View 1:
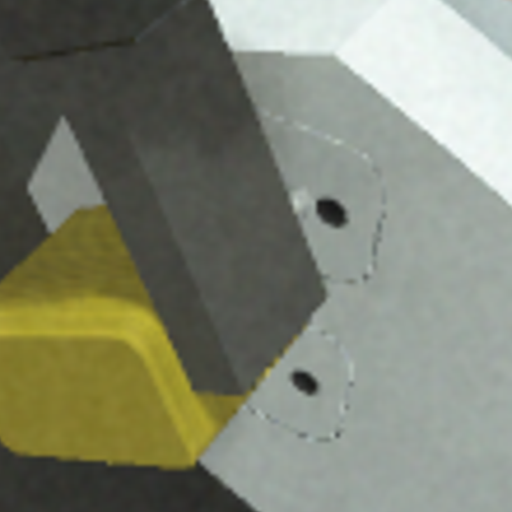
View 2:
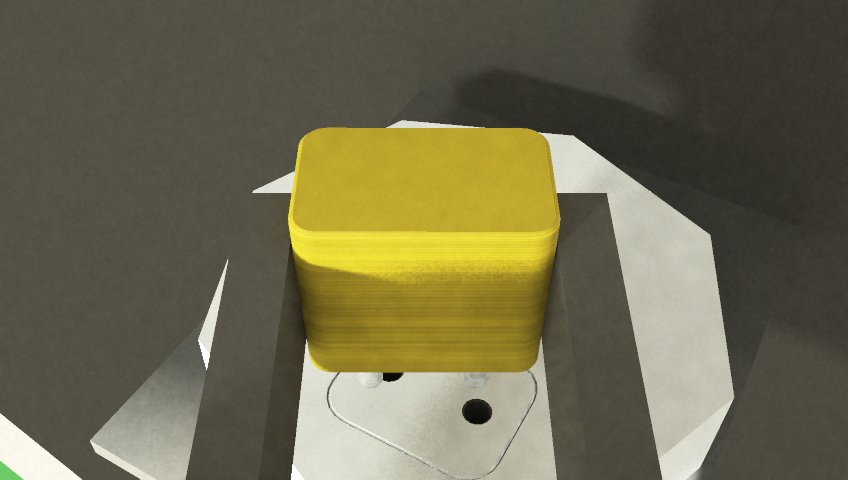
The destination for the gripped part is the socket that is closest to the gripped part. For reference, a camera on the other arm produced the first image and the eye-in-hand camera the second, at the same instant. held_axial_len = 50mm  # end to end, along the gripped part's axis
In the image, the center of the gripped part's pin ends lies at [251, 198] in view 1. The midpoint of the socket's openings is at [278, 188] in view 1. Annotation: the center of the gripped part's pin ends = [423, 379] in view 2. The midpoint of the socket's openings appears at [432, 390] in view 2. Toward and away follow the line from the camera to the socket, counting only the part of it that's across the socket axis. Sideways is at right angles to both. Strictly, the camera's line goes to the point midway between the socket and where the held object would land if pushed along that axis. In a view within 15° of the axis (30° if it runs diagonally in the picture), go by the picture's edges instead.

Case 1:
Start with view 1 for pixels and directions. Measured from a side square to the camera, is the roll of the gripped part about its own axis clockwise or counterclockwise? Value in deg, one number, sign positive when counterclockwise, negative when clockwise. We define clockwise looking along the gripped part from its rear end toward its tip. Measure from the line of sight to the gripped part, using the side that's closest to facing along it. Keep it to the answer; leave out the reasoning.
-34
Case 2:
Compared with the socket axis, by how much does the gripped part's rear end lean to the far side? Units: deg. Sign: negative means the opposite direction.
-1
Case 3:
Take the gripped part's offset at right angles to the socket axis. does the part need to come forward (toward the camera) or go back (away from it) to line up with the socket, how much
back, 3.6 mm
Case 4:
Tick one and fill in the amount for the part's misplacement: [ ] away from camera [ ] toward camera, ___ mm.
Toward camera, 3.6 mm
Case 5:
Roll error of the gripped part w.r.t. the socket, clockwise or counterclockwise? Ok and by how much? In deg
counterclockwise, 29 deg
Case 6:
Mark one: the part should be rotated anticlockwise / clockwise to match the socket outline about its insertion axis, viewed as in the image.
clockwise
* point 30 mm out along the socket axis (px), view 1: [176, 298]
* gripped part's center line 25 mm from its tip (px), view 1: [164, 291]
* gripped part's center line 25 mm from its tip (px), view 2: [423, 291]
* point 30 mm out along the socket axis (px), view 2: [437, 287]
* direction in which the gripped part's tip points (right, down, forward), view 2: [0.00, 0.68, 0.73]
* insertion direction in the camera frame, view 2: [-0.02, 0.69, 0.72]
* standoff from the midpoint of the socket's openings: 8.7 mm
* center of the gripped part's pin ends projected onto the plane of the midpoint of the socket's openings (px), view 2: [422, 406]
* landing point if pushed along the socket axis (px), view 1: [279, 168]
